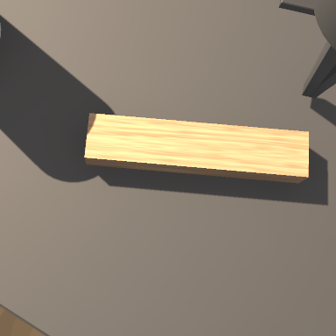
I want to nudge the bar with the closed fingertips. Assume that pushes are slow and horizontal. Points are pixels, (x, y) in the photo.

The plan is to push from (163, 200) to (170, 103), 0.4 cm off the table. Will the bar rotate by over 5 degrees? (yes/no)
yes
